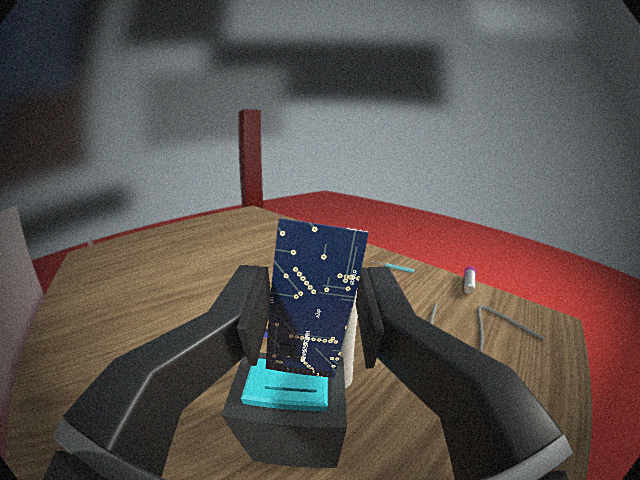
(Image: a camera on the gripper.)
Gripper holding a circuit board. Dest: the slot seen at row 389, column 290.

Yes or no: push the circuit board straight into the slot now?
No. Tilt the circuit board's upper end 10° left and 7° to the near side, pivoting on its lower end. Shift the circuit board 5 mm left and 14 mm to the far side. Then guide it straight in.
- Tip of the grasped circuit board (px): (300, 373)
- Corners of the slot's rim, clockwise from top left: (264, 385), (316, 389), (316, 392), (264, 388)
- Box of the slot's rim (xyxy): [264, 385, 316, 392]
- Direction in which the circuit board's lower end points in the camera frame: [-0.15, 0.96, 0.21]
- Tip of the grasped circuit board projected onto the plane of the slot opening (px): (303, 410)
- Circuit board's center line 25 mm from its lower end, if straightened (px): (296, 329)
